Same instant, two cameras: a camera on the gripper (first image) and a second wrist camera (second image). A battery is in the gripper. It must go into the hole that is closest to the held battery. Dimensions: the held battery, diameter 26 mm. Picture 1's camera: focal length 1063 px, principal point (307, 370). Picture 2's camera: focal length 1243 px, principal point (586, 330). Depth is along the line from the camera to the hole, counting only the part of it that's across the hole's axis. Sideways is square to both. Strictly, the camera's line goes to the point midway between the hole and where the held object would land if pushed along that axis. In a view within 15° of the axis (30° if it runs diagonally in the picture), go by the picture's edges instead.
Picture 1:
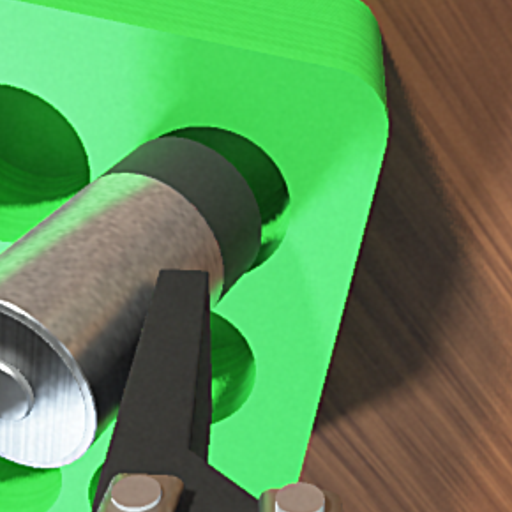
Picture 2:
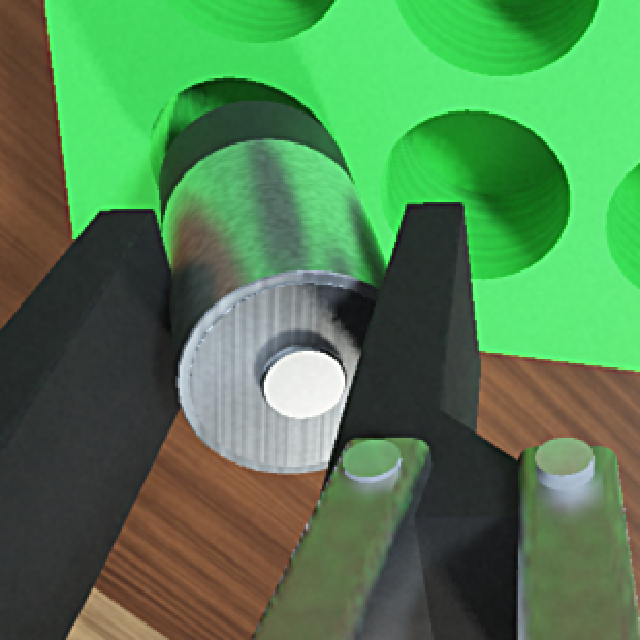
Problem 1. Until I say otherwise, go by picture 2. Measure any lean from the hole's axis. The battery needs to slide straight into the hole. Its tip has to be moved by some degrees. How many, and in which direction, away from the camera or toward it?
13 degrees, toward the camera.

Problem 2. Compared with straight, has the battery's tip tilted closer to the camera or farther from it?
Farther from the camera.

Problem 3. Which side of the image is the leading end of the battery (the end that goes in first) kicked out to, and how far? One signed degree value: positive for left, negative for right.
16°

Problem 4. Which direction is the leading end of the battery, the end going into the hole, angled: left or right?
left

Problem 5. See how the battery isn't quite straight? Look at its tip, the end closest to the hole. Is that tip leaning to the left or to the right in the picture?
Left

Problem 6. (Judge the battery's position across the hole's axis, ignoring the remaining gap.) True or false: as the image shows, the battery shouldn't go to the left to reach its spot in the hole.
False
